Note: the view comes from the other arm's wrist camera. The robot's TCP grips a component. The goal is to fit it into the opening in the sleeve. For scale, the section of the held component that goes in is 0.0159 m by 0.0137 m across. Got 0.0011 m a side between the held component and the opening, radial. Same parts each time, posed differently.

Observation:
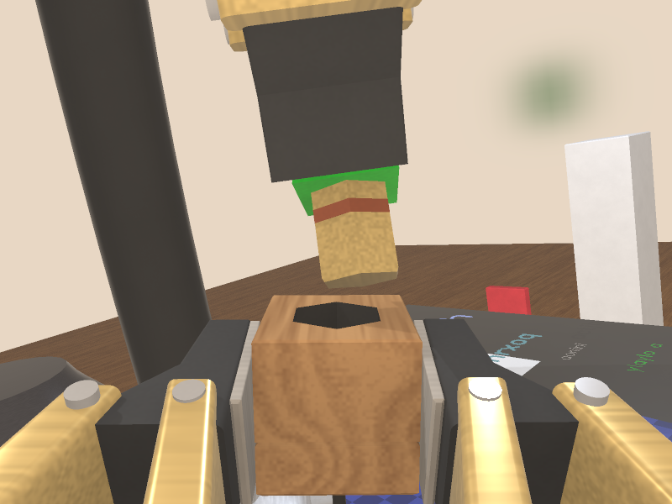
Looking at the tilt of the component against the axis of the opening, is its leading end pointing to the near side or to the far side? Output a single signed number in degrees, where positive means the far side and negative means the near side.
-22.5

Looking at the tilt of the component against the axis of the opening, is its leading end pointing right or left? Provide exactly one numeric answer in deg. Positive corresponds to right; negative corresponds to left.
+7.7

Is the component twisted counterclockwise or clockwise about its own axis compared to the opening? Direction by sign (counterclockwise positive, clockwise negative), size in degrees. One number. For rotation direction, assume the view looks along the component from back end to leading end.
-3.6

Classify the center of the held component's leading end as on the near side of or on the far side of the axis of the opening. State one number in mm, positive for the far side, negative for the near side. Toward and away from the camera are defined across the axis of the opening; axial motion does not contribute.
-2

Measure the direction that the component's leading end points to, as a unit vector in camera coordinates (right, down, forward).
[0.13, 0.97, -0.22]

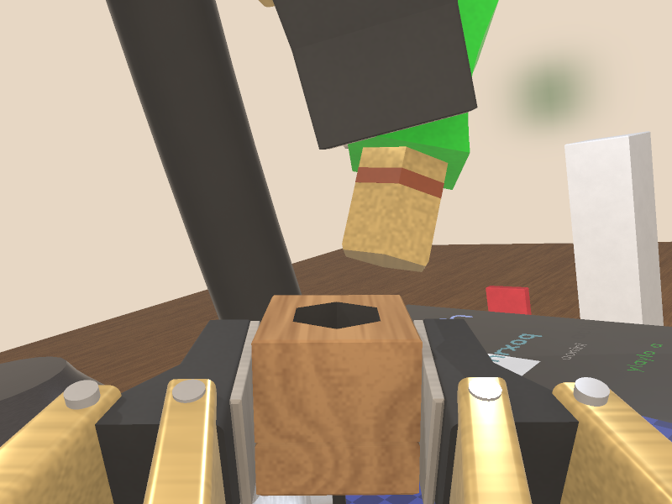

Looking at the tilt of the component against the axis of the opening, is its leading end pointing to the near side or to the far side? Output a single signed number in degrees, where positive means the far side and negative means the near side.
-18.3

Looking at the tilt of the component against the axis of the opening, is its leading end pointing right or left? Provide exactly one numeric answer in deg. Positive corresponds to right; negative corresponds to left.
-11.8

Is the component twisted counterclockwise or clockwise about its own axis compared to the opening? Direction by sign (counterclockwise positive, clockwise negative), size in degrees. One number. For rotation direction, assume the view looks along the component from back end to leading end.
-6.8

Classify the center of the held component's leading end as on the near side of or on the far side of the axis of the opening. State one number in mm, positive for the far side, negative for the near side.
-13

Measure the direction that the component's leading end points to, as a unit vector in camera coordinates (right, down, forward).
[-0.21, 0.97, -0.14]
